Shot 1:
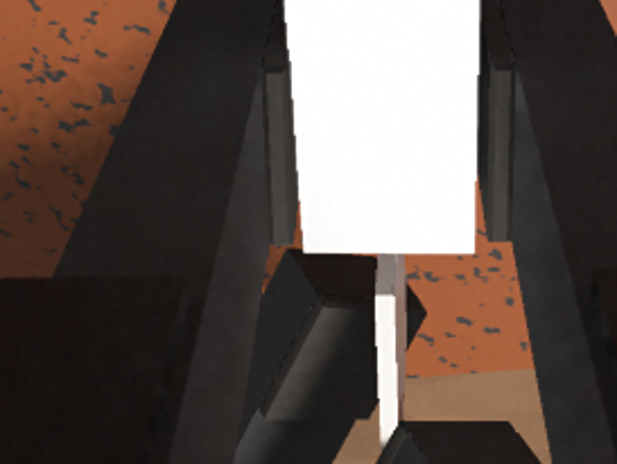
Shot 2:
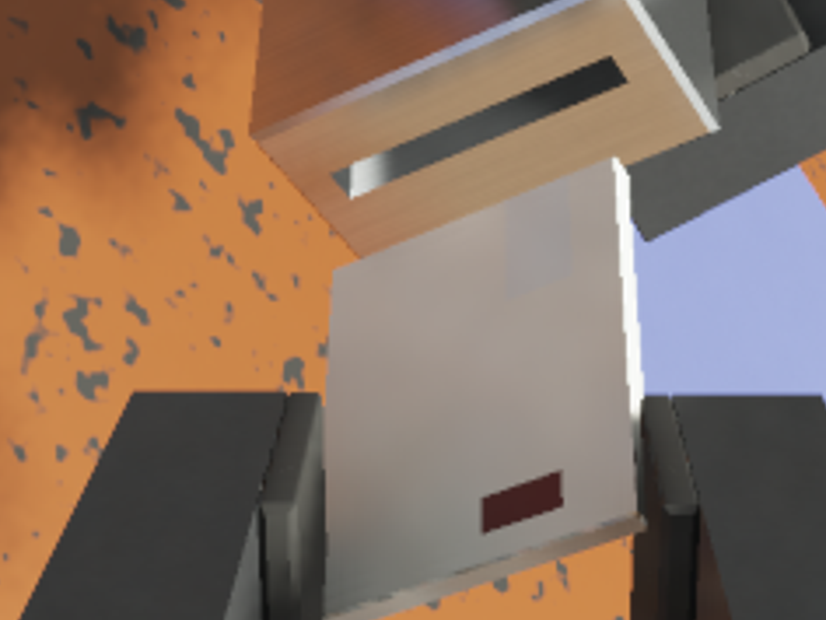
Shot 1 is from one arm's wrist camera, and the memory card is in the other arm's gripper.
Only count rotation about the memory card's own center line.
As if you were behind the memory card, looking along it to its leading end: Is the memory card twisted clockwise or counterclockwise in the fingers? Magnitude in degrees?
counterclockwise, 30 degrees
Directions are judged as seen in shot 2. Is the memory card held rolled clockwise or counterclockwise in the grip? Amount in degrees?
counterclockwise, 30 degrees
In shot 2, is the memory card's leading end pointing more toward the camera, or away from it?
away
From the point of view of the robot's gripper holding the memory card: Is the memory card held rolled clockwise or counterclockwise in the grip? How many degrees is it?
counterclockwise, 30 degrees
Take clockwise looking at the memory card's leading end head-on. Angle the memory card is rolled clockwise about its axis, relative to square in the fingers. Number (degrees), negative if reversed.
30
